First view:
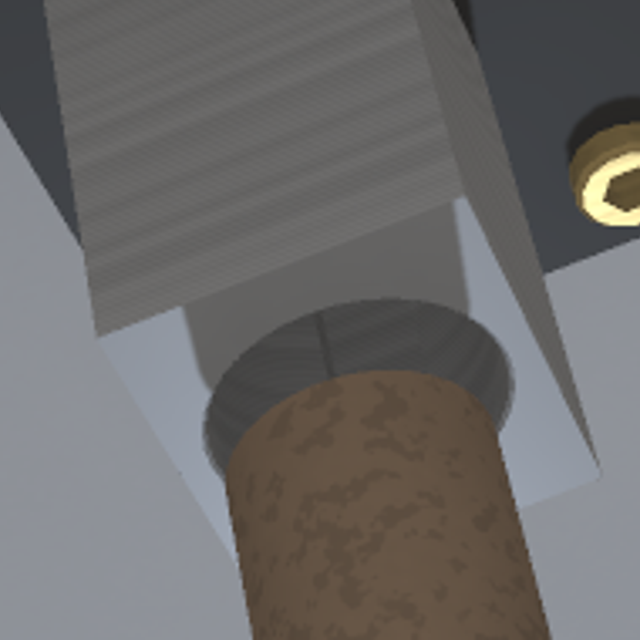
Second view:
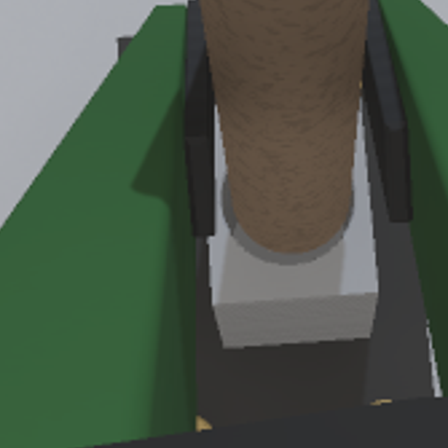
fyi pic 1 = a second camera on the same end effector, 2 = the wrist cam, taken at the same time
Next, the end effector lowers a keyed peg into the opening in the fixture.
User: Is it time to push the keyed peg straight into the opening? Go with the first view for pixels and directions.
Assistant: Yes. It's lined up and straight, so push it straight in.

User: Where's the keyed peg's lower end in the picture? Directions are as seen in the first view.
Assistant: (362, 466)

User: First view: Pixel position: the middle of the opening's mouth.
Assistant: (359, 410)

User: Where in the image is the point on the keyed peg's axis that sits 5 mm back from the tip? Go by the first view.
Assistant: (384, 564)

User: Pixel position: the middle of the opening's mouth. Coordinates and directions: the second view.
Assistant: (287, 197)

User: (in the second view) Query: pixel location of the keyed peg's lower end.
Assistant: (290, 194)

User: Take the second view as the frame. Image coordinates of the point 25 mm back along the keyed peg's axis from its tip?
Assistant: (288, 124)

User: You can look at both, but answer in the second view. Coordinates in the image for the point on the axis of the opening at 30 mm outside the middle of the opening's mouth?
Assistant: (283, 112)

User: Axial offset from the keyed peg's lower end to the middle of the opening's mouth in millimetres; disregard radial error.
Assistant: 3.2 mm

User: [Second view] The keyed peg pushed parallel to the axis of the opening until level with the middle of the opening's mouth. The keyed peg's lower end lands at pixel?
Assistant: (291, 202)

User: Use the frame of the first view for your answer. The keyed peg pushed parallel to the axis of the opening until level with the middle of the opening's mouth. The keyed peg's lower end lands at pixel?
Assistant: (348, 405)
